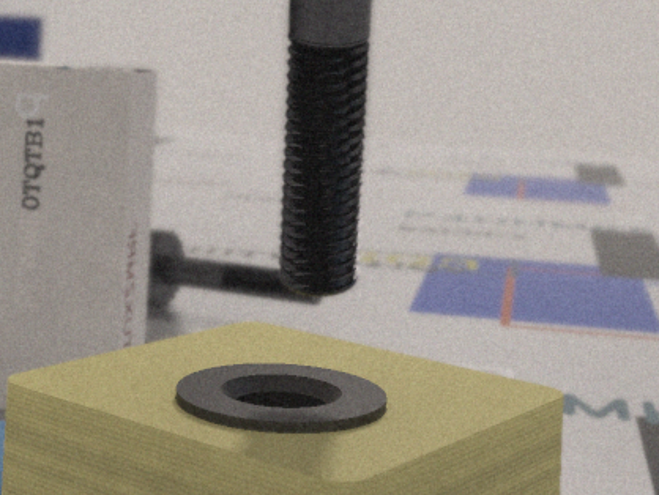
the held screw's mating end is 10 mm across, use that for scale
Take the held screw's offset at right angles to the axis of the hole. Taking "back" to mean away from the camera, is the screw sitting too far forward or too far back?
too far back

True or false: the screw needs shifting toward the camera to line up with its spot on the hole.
True

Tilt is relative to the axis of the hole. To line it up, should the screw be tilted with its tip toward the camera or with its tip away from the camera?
Tilt it 18° with its tip toward the camera.

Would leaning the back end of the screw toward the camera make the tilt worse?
Yes

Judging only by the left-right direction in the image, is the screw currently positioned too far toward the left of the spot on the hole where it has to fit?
No

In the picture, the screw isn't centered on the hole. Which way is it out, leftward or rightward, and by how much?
Rightward, 3.8 mm
